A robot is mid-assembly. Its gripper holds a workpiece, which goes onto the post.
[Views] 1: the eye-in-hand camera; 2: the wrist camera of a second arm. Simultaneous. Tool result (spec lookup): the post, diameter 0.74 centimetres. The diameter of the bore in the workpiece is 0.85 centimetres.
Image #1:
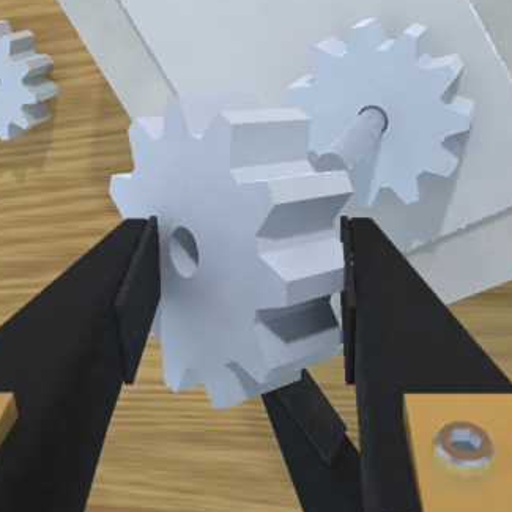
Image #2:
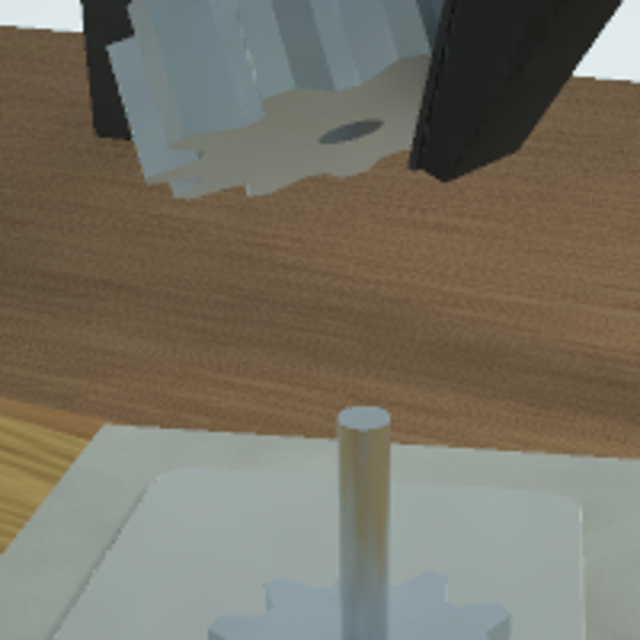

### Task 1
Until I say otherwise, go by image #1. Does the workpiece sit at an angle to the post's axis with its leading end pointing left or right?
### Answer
Right

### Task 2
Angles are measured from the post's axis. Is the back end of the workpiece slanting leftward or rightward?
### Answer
It slants leftward.

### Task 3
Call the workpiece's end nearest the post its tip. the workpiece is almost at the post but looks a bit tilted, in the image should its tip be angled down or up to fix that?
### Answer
its tip should be angled up.

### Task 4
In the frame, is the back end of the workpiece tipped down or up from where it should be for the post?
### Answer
up

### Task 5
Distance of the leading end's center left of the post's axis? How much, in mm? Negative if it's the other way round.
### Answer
1.9
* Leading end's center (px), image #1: (259, 236)
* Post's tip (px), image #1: (330, 168)
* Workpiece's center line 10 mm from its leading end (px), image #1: (213, 245)
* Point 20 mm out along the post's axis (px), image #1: (302, 200)
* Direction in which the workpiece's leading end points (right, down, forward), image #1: [0.74, -0.09, 0.67]
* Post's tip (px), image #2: (364, 417)
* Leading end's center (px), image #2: (351, 132)
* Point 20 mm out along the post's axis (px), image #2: (363, 278)
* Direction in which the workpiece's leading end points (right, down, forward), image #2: [0.28, 0.96, 0.01]
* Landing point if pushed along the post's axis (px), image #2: (353, 413)
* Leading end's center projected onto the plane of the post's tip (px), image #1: (322, 167)
